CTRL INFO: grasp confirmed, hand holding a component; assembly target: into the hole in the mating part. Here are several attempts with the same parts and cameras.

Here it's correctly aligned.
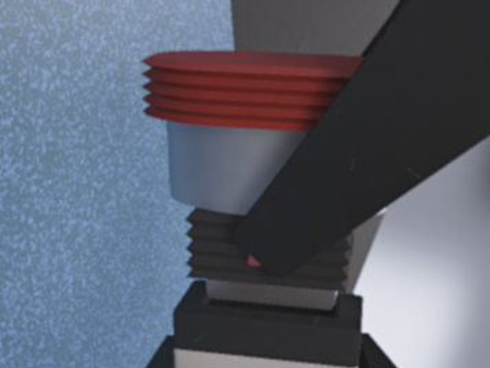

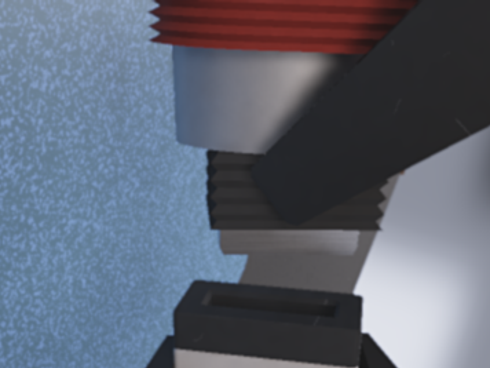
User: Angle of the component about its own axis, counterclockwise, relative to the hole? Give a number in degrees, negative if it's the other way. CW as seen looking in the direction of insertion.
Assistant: 15
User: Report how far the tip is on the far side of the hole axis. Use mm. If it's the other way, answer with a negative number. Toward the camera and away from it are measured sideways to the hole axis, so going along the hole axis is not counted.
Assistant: -4.1
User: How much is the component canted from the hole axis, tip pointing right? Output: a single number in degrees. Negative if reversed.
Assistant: 0
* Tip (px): (285, 249)
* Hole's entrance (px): (271, 302)
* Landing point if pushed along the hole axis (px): (282, 310)

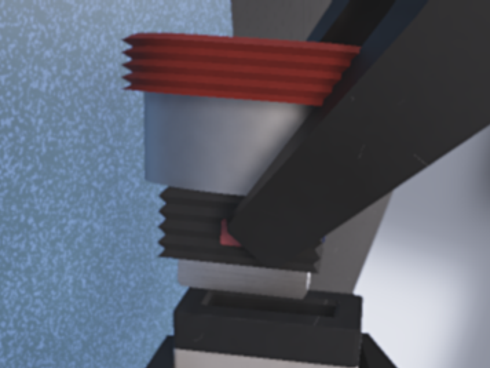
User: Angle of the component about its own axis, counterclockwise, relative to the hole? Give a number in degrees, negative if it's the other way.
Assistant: 1
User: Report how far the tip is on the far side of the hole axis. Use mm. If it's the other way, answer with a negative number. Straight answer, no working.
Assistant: -0.8
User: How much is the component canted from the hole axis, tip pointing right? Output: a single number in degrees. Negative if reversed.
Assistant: -2
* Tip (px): (243, 288)
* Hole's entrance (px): (271, 302)
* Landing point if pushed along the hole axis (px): (242, 302)

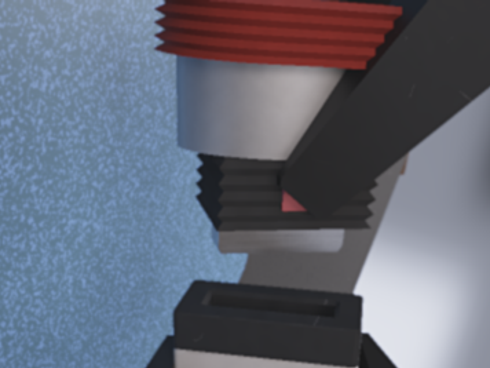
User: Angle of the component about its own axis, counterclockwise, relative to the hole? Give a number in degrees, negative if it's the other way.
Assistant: 24
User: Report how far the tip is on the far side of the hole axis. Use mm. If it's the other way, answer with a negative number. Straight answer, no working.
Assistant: 4.8
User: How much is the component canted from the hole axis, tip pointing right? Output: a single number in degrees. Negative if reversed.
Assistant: -2
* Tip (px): (276, 247)
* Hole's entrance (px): (271, 302)
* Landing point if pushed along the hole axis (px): (274, 294)

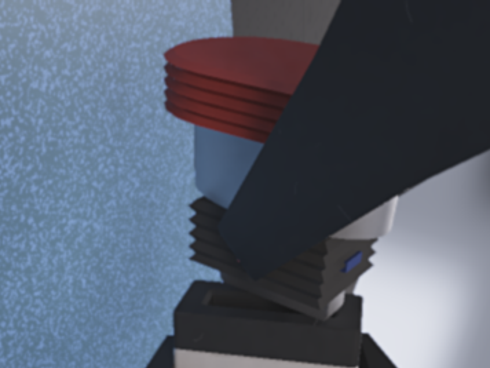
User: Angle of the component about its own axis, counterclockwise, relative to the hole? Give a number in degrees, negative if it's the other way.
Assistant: -24
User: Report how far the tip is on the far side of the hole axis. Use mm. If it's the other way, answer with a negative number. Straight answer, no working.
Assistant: 1.2
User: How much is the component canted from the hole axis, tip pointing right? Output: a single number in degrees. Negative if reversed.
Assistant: -2
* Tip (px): (279, 294)
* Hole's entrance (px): (271, 302)
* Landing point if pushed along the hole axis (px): (278, 300)

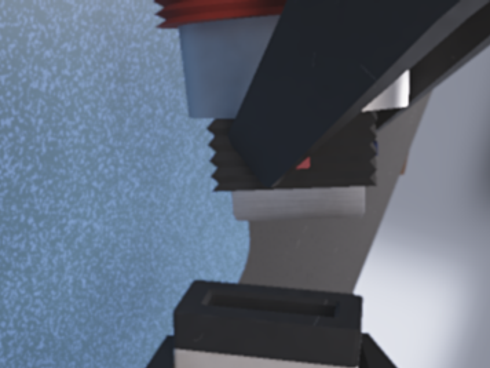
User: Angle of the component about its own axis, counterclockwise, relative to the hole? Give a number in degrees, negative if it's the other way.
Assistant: 1
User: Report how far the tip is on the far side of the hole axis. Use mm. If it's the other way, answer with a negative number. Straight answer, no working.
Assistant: 6.1
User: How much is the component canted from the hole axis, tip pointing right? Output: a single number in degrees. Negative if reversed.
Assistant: 6
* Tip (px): (299, 215)
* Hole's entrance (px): (271, 302)
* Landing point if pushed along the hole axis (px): (294, 293)

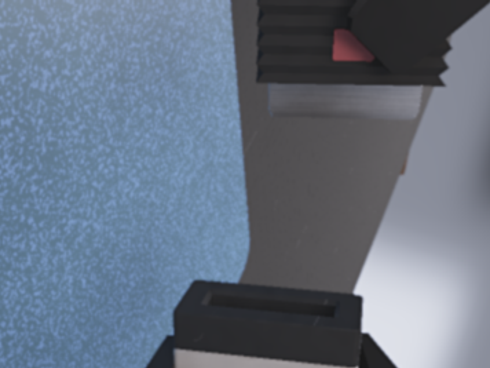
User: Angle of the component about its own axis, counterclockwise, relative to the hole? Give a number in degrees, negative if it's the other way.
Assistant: 8
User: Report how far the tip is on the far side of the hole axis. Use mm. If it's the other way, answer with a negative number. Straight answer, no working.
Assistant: -0.7
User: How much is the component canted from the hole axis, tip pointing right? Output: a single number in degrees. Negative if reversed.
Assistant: 1
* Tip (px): (341, 113)
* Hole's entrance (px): (271, 302)
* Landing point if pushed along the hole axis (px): (324, 307)

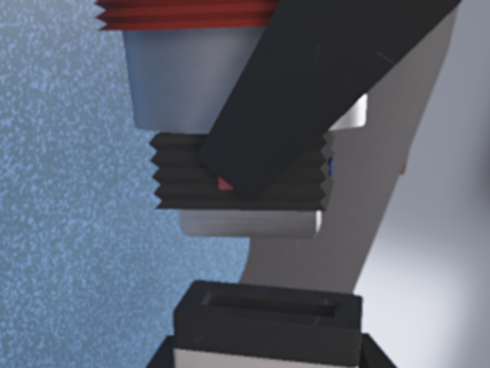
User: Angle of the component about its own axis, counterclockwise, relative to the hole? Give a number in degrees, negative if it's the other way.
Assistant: 0
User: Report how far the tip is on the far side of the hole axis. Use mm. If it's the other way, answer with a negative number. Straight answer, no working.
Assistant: -3.1
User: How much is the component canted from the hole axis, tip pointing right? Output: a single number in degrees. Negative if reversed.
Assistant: 4
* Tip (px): (250, 232)
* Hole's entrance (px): (271, 302)
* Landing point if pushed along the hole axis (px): (248, 307)
